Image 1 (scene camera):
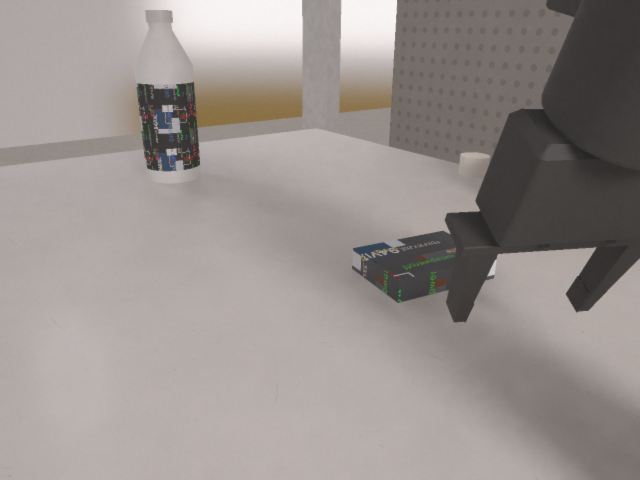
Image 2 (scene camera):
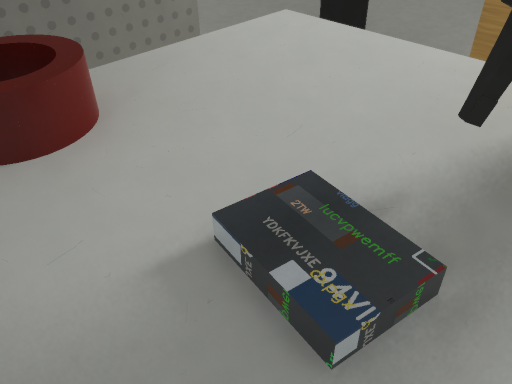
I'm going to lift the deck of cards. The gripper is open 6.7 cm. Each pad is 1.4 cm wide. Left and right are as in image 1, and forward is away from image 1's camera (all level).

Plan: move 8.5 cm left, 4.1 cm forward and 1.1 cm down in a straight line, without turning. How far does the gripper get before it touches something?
All the way
